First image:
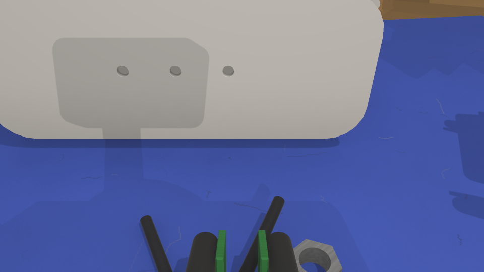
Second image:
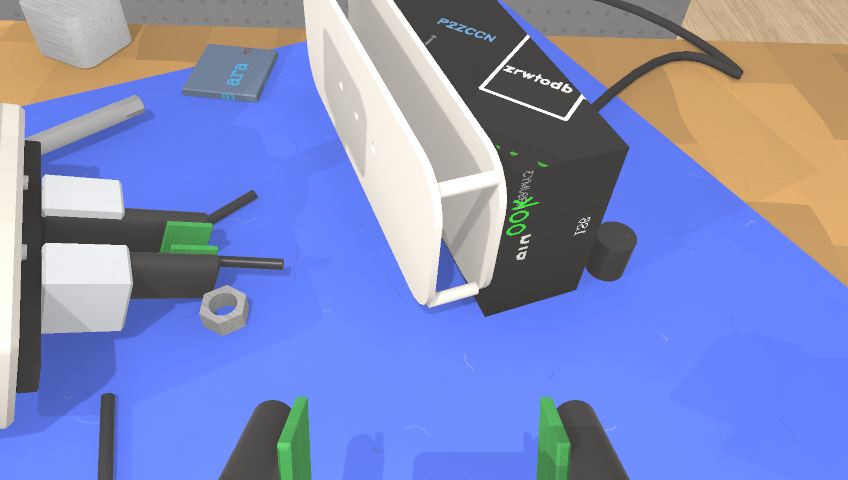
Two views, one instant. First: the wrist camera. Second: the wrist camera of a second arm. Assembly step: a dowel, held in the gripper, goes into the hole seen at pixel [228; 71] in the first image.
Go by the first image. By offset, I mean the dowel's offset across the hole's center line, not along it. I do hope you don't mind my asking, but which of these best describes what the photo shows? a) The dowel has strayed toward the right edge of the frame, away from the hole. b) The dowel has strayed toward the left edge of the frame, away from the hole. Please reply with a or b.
a

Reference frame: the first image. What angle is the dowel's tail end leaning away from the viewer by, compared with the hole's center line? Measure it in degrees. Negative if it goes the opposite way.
-2

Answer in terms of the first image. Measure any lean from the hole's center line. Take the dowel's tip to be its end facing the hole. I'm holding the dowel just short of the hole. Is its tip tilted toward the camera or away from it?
Away from the camera.

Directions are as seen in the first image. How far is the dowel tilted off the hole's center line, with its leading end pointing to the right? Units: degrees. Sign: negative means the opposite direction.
22

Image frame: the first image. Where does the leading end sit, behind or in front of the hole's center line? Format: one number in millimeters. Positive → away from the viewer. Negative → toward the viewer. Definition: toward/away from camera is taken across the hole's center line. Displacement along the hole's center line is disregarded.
33.6
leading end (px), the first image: (278, 200)
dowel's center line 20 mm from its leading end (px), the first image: (261, 238)
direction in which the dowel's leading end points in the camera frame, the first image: [0.37, -0.54, 0.76]
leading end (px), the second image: (282, 264)
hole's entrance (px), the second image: (373, 147)
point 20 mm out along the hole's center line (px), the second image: (324, 157)
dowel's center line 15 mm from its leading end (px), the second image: (245, 262)
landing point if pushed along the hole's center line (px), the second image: (388, 238)
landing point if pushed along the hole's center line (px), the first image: (271, 133)

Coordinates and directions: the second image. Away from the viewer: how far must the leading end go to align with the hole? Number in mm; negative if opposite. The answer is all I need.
-9.1

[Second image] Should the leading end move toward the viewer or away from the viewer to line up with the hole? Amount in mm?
9.1 mm toward

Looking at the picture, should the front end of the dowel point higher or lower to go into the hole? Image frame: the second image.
higher

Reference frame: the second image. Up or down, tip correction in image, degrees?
Up 16°

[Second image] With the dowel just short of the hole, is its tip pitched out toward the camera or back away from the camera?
Out toward the camera
